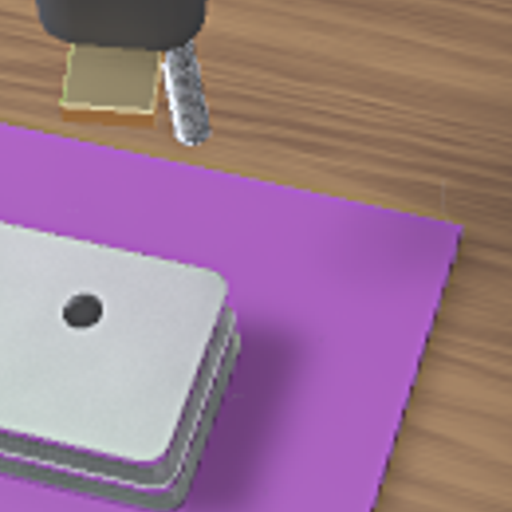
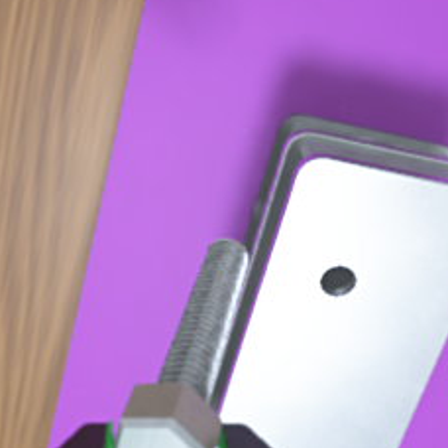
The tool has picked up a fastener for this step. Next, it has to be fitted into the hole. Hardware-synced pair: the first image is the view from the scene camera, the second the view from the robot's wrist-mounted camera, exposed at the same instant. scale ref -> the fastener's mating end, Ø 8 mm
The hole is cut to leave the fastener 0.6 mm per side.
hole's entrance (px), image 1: [82, 311]
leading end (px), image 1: [193, 134]
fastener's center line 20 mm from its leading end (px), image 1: [180, 66]
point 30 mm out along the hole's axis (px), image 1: [59, 245]
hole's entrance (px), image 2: [338, 281]
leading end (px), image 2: [227, 255]
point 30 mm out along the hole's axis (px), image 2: [375, 372]
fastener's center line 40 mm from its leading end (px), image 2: [168, 431]
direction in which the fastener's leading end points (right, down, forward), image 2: [0.28, -0.37, 0.89]
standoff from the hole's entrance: 28.7 mm
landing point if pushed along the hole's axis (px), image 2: [216, 184]
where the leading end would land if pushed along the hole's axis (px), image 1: [210, 200]
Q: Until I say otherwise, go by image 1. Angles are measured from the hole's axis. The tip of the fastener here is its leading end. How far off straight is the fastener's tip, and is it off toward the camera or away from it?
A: 16°, toward the camera
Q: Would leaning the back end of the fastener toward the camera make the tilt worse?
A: No
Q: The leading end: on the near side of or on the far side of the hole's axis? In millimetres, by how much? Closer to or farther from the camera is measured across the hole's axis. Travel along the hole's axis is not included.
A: far side, 18.3 mm
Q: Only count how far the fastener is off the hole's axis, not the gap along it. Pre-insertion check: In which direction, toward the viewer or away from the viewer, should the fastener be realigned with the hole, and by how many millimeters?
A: Toward the viewer, 18.3 mm
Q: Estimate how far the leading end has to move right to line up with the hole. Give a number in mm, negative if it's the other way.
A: -34.8
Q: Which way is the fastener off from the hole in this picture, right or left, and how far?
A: Right, 34.8 mm
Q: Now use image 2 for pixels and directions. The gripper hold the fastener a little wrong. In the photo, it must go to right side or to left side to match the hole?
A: Right side
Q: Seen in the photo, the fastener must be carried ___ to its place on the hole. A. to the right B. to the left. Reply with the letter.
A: A
